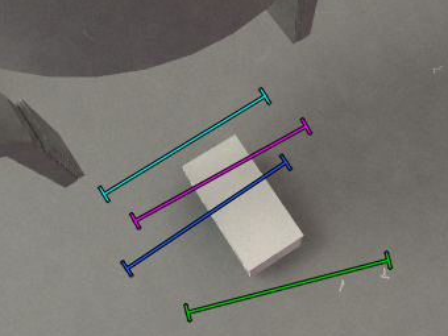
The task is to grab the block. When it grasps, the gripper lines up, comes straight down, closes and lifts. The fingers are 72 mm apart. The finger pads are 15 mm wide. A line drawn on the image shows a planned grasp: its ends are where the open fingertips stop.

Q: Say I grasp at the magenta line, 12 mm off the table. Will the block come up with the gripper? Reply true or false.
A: true
